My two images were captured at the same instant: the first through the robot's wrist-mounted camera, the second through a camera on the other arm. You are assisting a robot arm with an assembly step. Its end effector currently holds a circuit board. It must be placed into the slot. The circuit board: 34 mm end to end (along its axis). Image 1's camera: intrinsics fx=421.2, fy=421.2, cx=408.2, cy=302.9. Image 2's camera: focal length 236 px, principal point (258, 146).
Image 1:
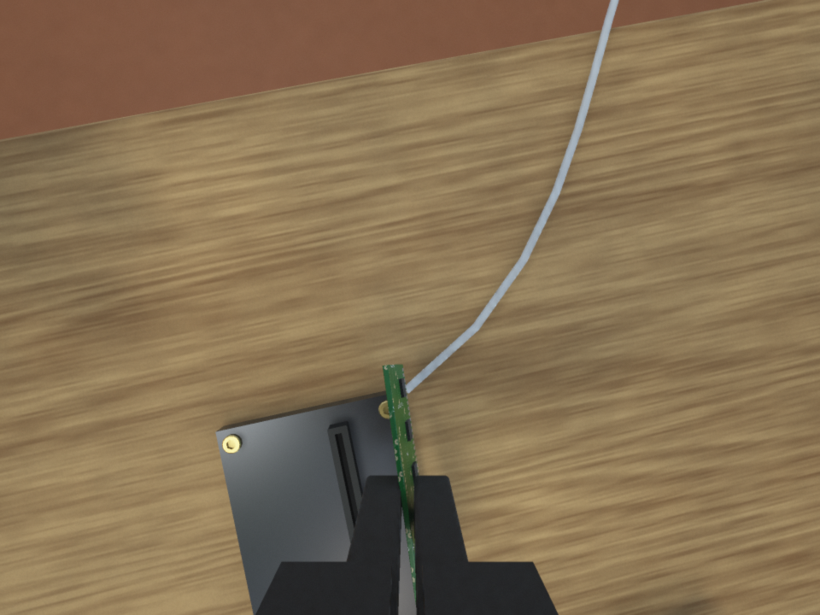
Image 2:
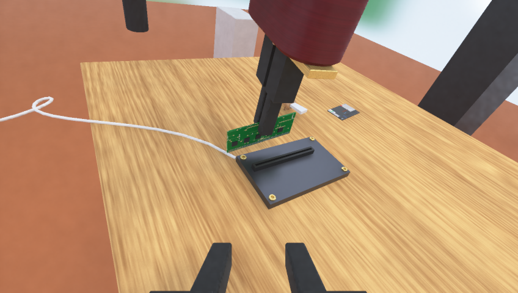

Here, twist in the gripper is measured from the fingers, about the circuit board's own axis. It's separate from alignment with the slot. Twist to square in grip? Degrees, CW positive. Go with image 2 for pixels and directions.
+9°
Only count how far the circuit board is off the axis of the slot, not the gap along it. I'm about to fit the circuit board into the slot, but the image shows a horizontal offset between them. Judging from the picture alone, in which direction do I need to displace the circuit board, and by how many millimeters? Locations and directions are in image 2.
Right, 33.0 mm.
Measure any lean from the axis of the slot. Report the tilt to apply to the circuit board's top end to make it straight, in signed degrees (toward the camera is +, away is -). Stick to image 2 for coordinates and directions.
-12°
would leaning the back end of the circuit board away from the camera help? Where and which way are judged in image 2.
yes
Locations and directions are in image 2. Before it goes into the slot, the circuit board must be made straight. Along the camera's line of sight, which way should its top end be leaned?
Away from the camera
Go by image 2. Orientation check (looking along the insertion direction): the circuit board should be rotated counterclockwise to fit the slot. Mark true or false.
True
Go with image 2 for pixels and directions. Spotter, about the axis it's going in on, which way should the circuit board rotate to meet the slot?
Counterclockwise
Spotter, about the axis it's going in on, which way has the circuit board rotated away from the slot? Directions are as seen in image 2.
Clockwise
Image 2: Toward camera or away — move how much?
3.5 mm toward the camera.
